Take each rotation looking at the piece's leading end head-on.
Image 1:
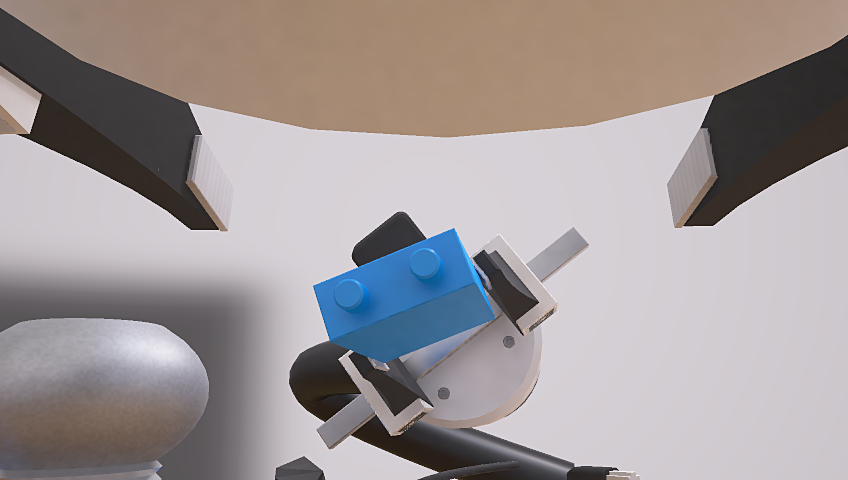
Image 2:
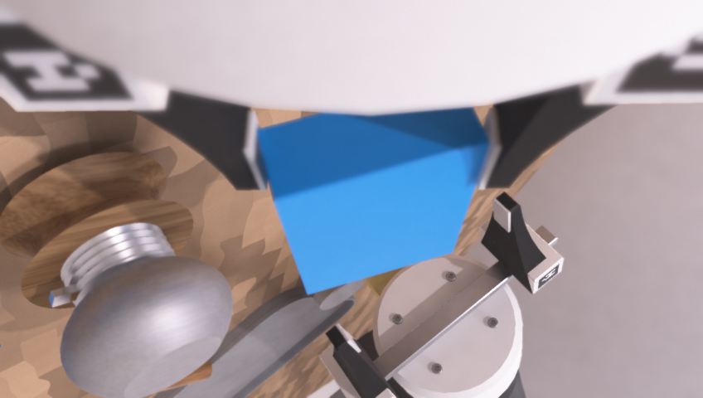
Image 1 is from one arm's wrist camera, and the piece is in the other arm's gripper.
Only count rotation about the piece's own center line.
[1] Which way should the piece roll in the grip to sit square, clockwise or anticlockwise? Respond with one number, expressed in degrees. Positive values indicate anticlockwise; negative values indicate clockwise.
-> 16.7

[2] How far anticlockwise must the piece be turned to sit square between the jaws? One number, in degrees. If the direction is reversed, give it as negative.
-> 16.7
